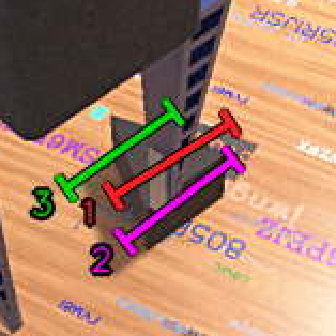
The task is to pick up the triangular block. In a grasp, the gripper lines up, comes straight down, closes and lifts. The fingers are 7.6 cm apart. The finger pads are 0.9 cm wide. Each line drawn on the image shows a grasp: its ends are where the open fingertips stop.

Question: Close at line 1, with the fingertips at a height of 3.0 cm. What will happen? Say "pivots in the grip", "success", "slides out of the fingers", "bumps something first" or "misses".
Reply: success
